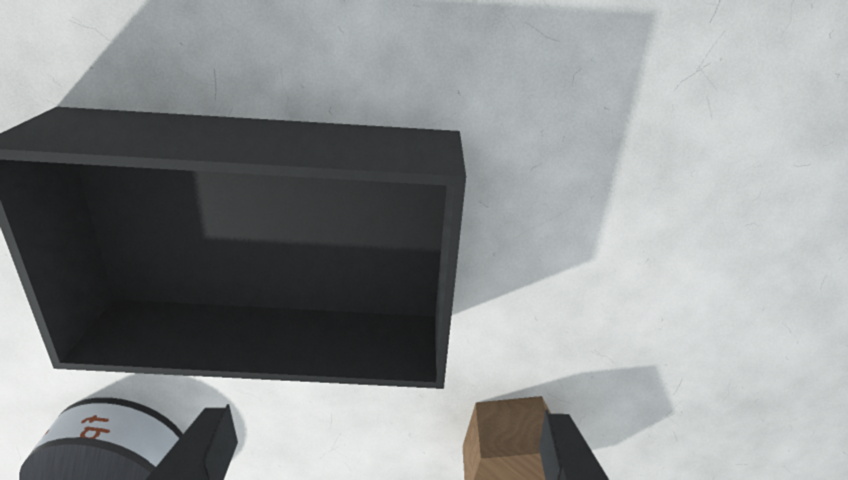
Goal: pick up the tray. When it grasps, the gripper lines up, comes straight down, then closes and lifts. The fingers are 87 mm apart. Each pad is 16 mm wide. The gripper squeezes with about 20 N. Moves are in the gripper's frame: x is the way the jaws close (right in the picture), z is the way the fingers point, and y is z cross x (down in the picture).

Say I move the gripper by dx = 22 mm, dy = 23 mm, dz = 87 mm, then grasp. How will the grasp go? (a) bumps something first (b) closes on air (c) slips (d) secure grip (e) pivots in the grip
d

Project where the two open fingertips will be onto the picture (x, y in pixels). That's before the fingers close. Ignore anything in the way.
(353, 304) and (549, 307)

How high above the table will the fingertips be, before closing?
43 mm

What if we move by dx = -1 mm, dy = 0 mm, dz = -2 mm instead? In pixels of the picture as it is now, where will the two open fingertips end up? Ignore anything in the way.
(227, 429) and (539, 435)

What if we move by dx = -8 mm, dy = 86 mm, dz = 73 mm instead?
(295, 428) and (477, 431)

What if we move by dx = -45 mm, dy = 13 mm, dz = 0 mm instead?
(87, 450) and (382, 455)

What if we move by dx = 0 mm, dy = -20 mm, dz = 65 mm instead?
(280, 246) and (517, 250)

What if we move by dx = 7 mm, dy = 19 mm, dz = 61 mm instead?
(308, 335) and (527, 338)

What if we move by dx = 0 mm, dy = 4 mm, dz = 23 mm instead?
(257, 376) and (528, 381)

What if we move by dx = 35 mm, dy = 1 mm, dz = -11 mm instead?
(352, 459) and (679, 465)
